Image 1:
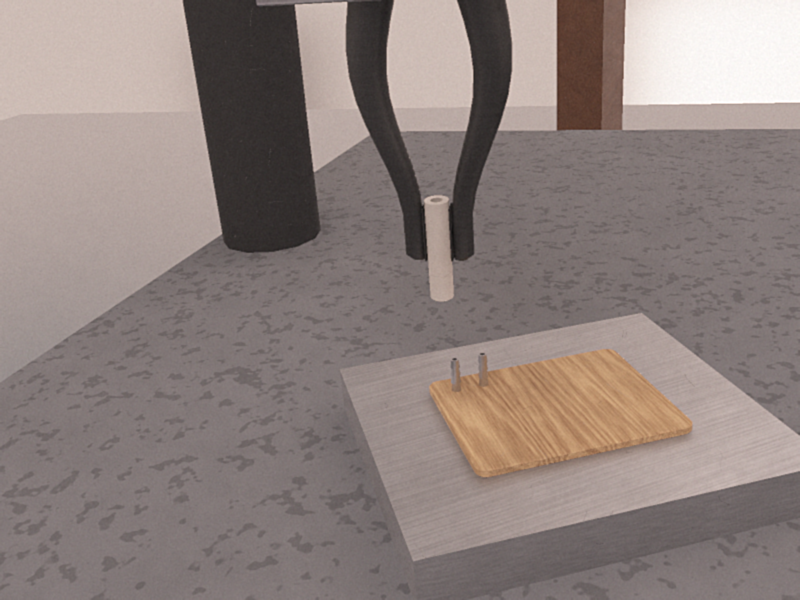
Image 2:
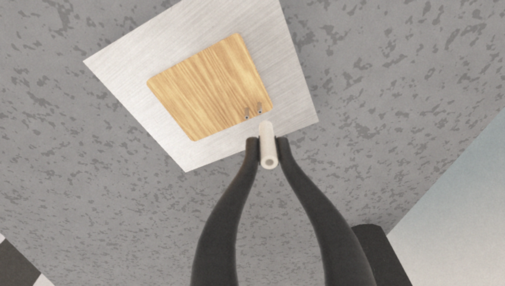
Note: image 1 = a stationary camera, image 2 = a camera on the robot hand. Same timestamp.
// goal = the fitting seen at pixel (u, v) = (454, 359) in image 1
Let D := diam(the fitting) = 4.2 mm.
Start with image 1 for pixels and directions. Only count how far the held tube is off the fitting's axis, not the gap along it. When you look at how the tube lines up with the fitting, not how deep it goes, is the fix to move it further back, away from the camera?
Yes

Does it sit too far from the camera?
No.

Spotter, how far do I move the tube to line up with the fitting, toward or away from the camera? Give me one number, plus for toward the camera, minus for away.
-6.2 mm

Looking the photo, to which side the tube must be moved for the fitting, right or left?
Right

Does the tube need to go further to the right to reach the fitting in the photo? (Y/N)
Y

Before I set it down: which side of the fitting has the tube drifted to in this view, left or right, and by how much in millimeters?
Left, 3.3 millimeters

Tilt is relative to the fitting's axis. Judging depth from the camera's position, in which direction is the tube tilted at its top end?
Toward the camera's position

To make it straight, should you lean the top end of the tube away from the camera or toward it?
away
